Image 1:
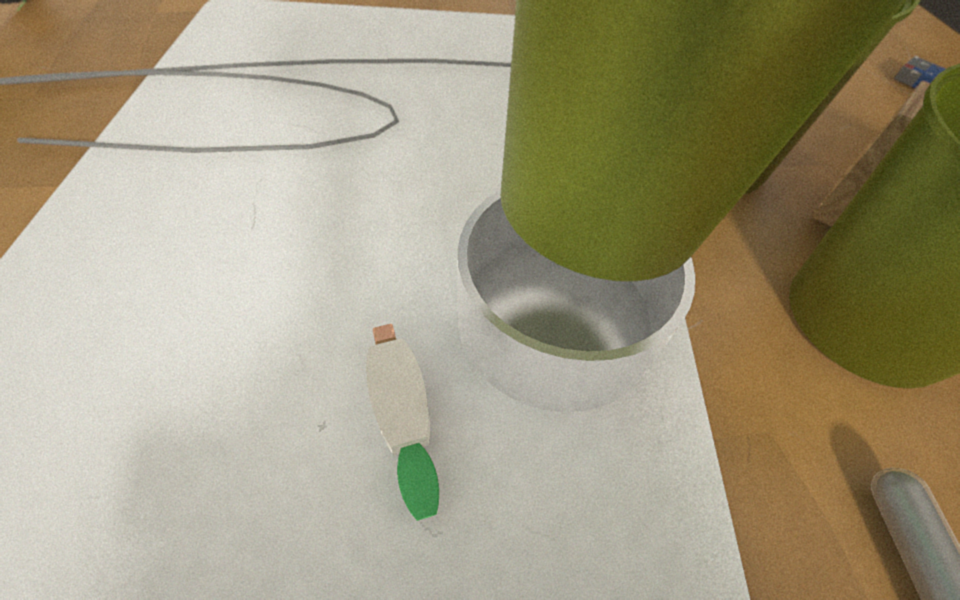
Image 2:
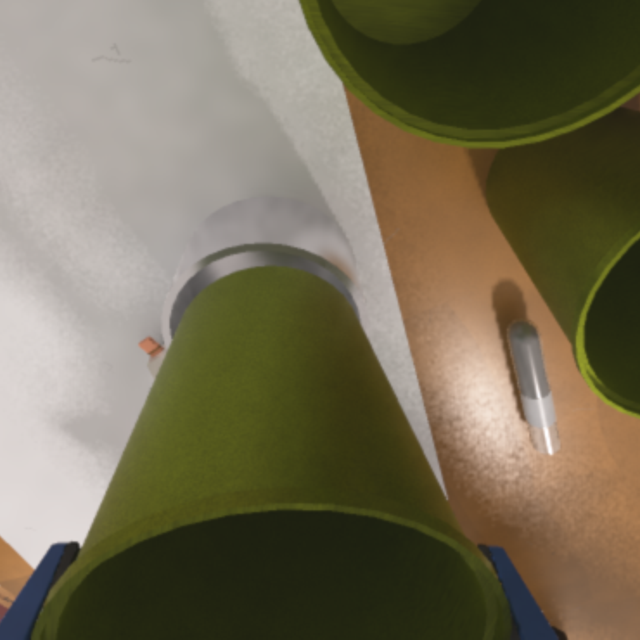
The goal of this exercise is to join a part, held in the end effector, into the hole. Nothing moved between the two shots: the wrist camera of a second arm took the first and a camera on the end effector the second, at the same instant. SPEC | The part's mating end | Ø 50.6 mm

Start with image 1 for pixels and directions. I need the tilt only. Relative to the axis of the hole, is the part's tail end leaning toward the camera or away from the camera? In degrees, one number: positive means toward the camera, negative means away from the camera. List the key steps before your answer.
Leading end at (599, 204)
30 mm back along its center line: (645, 91)
If it were straight, that would be at (635, 95)
The difference has a component of 6.7 px away from the camera
At about 2.75 px/mm, that's 6.7 / 2.75 = 2.4 mm
Its tail end leans asin(2.4 / 30) = 5° that way, so its leading end points toward the camera
Answer: -5
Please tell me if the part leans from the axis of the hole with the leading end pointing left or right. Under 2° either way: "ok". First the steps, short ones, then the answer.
Leading end at (599, 204)
30 mm back along its center line: (645, 91)
If it were straight, that would be at (635, 95)
The difference has a component of 8.5 px right
At about 5.06 px/mm, that's 8.5 / 5.06 = 1.7 mm
Its tail end leans asin(1.7 / 30) = 3° that way, so its leading end points left
Answer: left
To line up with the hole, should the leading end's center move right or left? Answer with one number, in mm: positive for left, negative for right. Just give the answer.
+2.0
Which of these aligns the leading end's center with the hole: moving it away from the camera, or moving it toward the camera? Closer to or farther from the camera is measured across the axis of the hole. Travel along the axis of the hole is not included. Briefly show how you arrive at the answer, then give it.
Image 1: leading end at (599, 204), hole at (575, 255)
Image 2: leading end at (270, 347), hole at (265, 332)
Let g be the gap along the axis, d the offset away from image 1's camera, and s the offset to the right in image 1
s ≈ 2.0 mm
In image 1 it looks 13.9 mm out along the axis: 0.67 g + 0.74 d - 0.01 s = 13.9
In image 2 it looks 3.8 mm out along the axis: 0.65 g - 0.76 d - 0.06 s = 3.8
Solving: g = 13.6 mm, d = 6.5 mm
Answer: toward
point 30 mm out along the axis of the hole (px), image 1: (602, 166)
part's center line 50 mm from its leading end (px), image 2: (274, 526)
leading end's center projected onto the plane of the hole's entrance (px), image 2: (271, 316)
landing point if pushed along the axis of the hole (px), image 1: (587, 241)
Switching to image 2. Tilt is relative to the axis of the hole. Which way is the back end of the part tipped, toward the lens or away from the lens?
Toward the lens
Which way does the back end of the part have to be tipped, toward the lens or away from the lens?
Away from the lens
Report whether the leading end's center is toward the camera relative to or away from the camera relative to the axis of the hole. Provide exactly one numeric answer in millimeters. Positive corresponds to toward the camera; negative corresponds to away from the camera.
+6.6
